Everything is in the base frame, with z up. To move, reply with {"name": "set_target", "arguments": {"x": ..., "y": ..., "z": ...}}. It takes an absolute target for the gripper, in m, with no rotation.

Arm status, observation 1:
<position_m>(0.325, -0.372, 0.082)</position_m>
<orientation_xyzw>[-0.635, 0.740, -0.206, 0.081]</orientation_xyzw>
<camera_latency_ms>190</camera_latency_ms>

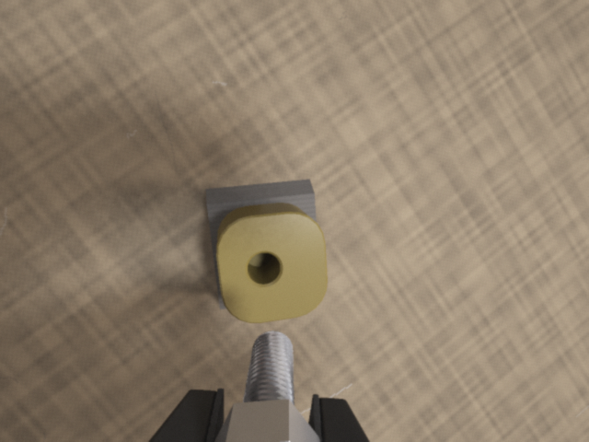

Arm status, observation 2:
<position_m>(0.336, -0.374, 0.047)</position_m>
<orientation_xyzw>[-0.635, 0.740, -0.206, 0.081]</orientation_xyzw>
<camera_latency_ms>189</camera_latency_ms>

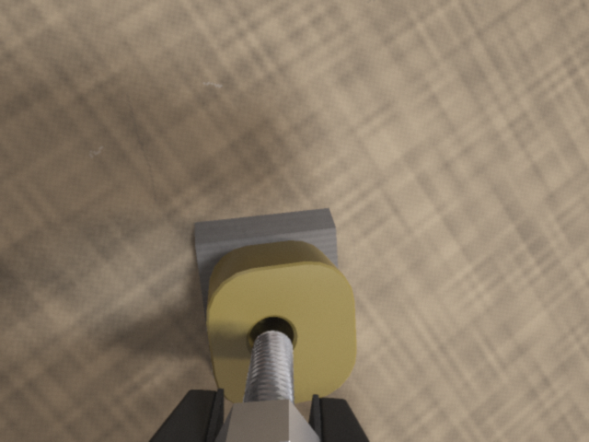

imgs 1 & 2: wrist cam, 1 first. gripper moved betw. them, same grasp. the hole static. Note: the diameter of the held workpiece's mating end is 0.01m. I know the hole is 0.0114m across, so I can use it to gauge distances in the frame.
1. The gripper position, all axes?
(0.336, -0.374, 0.047)
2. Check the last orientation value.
[-0.635, 0.740, -0.206, 0.081]
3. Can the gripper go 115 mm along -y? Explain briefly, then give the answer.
Now at (0.336, -0.374, 0.047)
Move by (0.000, -0.115, 0.000)
x: 0.336 + 0.000 = 0.336
y: -0.374 - 0.115 = -0.489
z: 0.047 + 0.000 = 0.047
So: {"name": "set_target", "arguments": {"x": 0.336, "y": -0.489, "z": 0.047}}
